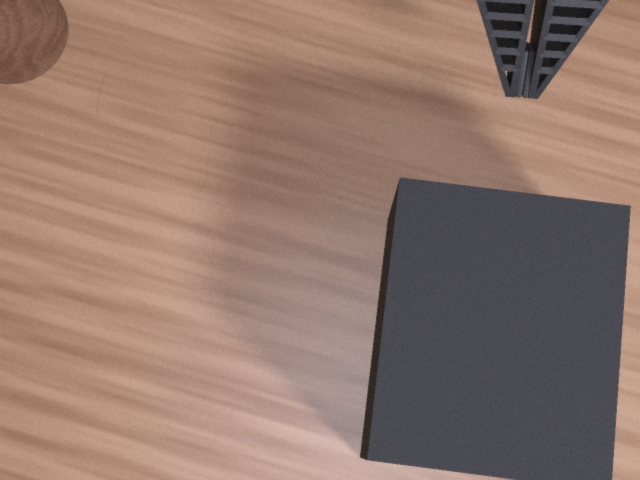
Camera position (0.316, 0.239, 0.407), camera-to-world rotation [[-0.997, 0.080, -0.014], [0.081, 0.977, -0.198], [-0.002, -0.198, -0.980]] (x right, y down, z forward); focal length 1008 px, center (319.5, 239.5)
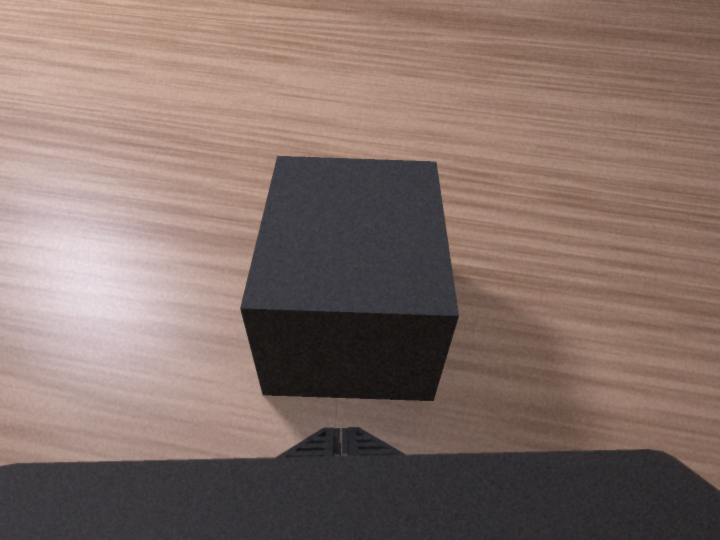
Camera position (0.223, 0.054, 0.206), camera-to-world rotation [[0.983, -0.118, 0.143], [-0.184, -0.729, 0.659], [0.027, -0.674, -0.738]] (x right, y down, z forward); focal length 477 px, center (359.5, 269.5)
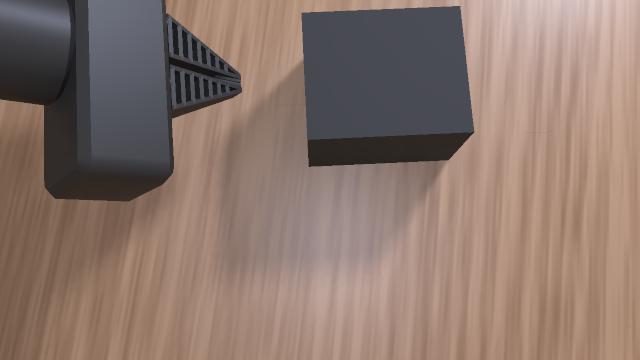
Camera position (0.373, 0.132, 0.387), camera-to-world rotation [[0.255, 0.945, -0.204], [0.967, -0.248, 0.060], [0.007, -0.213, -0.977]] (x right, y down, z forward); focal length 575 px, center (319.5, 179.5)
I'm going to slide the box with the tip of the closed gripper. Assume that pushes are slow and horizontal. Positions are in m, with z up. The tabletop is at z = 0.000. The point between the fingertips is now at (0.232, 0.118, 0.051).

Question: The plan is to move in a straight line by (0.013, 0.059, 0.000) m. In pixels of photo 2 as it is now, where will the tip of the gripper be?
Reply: (349, 300)

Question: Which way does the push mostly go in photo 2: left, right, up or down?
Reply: up

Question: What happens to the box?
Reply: It slides along with almost no turn.
